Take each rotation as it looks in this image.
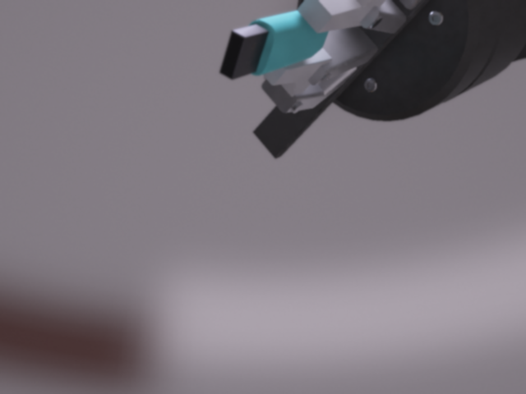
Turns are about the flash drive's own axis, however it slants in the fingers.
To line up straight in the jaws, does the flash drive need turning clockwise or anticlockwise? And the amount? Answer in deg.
Clockwise, 20°
